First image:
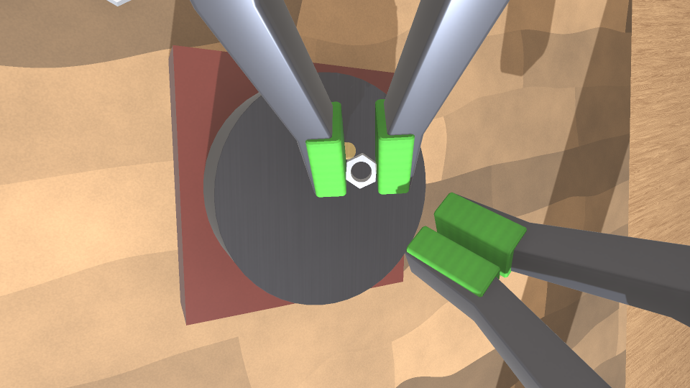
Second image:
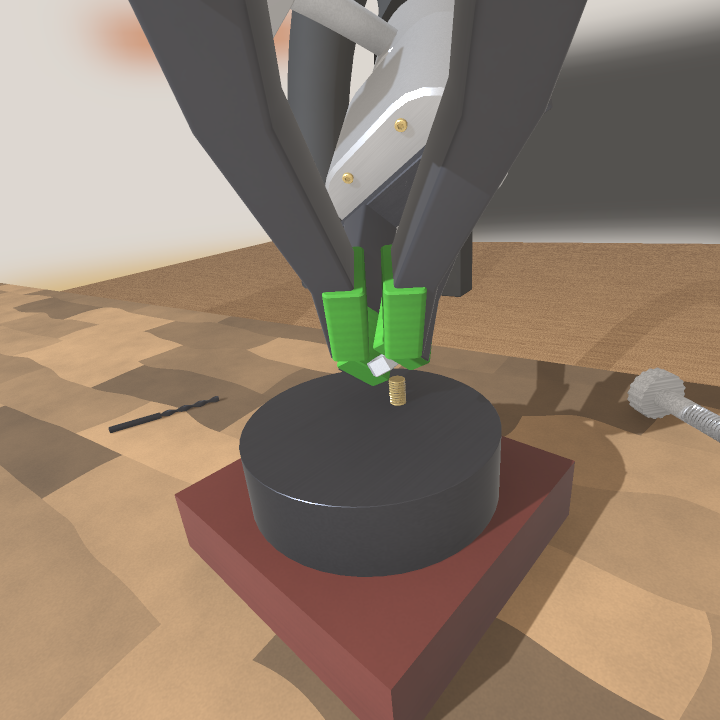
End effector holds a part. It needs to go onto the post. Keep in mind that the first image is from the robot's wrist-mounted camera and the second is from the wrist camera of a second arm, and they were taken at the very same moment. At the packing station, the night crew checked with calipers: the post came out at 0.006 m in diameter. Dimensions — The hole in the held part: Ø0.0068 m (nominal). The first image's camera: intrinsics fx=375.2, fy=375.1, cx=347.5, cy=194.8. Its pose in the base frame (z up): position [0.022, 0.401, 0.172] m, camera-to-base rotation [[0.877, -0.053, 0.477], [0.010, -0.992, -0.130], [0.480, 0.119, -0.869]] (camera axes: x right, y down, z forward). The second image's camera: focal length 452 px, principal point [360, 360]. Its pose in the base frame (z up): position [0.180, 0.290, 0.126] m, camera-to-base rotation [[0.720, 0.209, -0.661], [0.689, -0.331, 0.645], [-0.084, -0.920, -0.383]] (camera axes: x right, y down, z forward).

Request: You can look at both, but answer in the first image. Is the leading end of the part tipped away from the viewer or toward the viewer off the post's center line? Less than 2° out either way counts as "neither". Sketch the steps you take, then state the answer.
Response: Leading end at [361, 169]
10 mm back along its center line: [361, 174]
If it were straight, that would be at [377, 171]
The difference has a component of 13.4 px toward the viewer
At about 2.74 px/mm, that's 13.4 / 2.74 = 4.9 mm
Its rear end leans asin(4.9 / 10) = 29° that way, so its leading end points away from the viewer
Final answer: away
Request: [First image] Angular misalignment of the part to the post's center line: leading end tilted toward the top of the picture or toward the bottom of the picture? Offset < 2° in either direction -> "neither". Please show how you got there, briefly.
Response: Leading end at [361, 169]
10 mm back along its center line: [361, 174]
If it were straight, that would be at [377, 171]
The difference has a component of 4.9 px toward the bottom of the picture
At about 3.23 px/mm, that's 4.9 / 3.23 = 1.5 mm
Its rear end leans asin(1.5 / 10) = 9° that way, so its leading end points toward the top of the picture
Final answer: up
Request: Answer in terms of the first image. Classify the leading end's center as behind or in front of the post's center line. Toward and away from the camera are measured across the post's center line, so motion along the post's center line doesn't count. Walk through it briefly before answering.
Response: The first image: leading end at [361, 169], post at [348, 150]
The second image: leading end at [387, 369], post at [396, 378]
Let g be the gap along the axis, d the offset away from the first image's camera, and s the offset downward in the first image
s ≈ 5.9 mm
In the first image it looks 4.3 mm out along the axis: 0.48 g + 0.88 d - 0.04 s = 4.3
In the second image it looks 3.3 mm out along the axis: 0.9 g - 0.3 d - 0.3 s = 3.3
Solving: g = 6.2 mm, d = 1.8 mm
Final answer: behind
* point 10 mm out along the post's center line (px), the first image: [363, 151]
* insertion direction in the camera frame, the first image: [-0.48, -0.12, 0.87]
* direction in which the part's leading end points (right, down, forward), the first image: [0.03, -0.24, 0.97]
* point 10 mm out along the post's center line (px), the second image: [395, 352]
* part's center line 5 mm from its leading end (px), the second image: [380, 356]
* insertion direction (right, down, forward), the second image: [0.08, 0.92, 0.38]
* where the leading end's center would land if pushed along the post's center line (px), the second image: [388, 386]
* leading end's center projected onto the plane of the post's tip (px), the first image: [352, 168]
